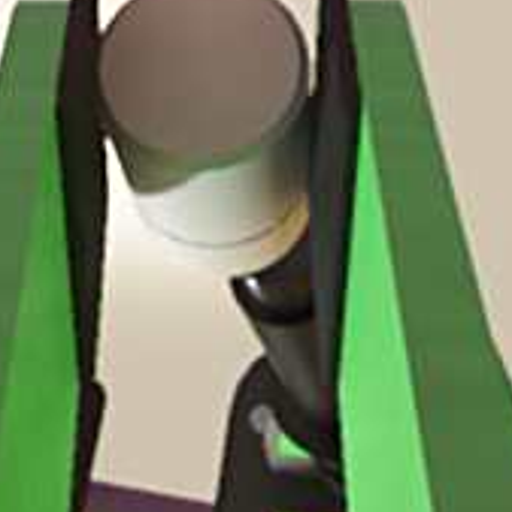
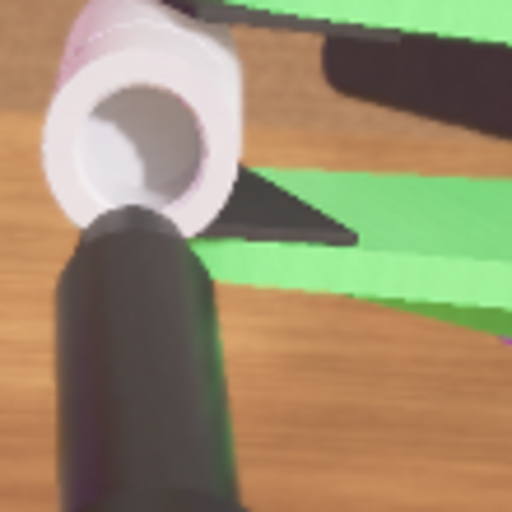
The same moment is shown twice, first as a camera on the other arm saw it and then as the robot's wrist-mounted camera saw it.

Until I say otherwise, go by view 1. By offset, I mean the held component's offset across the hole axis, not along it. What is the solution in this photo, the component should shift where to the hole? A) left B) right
A

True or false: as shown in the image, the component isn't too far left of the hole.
True

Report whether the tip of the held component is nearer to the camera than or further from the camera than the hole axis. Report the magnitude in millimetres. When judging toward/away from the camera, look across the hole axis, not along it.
Nearer, 0.8 mm

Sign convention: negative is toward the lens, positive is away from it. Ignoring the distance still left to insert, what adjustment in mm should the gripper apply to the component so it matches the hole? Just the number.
0.8

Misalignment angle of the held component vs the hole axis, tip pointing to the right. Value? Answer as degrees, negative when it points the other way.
-8

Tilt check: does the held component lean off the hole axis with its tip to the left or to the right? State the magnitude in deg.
Left, 8 degrees

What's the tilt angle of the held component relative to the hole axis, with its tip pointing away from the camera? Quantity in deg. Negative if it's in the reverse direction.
+7

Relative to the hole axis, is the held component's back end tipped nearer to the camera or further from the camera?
Nearer

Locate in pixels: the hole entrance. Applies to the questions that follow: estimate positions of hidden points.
[223, 190]

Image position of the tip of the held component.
[273, 241]

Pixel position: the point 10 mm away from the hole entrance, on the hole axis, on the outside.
[231, 229]

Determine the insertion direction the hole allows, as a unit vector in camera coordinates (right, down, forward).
[-0.07, -0.42, -0.90]

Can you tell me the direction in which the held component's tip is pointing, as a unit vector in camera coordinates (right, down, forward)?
[-0.23, -0.51, -0.83]

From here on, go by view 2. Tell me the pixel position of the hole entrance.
[140, 152]

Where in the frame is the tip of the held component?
[131, 256]

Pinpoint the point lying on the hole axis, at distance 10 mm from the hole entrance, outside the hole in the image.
[135, 193]

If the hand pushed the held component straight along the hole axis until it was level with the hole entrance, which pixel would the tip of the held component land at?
[138, 201]

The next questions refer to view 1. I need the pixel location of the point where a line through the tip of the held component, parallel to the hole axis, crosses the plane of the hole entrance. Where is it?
[268, 194]
